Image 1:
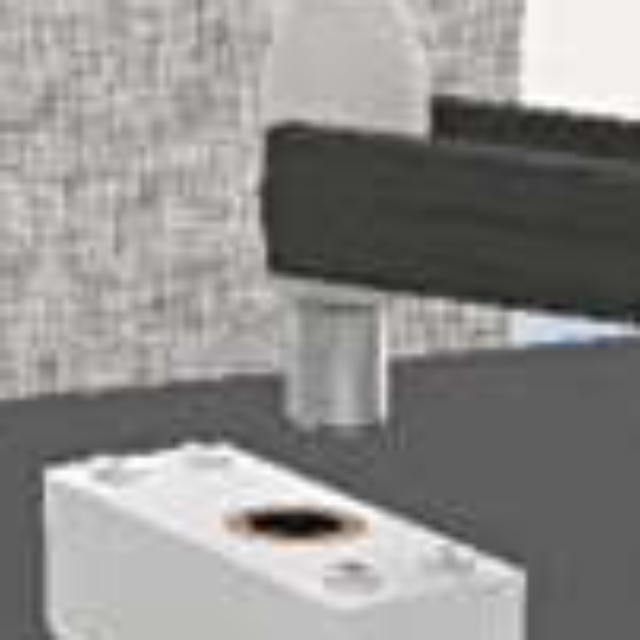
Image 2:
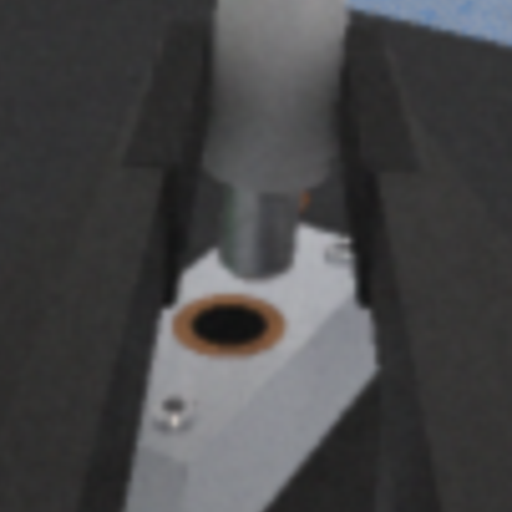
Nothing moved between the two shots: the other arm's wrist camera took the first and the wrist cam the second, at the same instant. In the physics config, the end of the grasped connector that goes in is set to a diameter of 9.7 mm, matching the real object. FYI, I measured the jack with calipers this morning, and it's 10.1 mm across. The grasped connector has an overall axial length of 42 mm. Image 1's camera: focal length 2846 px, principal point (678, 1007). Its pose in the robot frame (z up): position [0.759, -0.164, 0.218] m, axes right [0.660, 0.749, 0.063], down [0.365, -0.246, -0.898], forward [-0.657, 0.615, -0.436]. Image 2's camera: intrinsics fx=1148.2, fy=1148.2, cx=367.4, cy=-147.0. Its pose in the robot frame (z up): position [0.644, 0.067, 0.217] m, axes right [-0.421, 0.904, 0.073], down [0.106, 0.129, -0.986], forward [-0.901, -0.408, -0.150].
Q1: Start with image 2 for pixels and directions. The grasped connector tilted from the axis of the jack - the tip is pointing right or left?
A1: Left
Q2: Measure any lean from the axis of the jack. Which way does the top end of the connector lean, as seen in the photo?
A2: Right
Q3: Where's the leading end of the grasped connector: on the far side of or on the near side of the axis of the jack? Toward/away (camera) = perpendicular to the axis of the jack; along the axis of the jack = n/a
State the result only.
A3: Near side
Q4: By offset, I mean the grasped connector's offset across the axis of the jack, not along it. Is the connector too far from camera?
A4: No
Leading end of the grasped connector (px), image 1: (336, 428)
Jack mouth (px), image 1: (295, 524)
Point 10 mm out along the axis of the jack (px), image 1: (295, 427)
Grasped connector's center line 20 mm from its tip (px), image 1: (342, 227)
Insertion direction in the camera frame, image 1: [-0.06, 0.90, 0.44]
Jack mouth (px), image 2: (229, 324)
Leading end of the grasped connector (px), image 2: (255, 268)
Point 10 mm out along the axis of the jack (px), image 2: (233, 252)
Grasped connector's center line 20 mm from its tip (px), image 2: (270, 118)
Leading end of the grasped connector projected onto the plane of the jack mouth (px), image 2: (250, 339)
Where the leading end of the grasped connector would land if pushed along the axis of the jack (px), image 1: (335, 521)
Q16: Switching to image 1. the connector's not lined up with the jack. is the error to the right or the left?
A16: to the right
